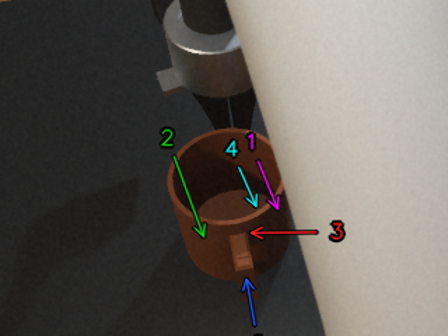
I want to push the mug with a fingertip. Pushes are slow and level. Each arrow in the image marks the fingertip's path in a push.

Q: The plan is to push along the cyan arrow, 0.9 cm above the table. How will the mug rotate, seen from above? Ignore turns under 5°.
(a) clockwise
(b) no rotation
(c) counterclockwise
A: a
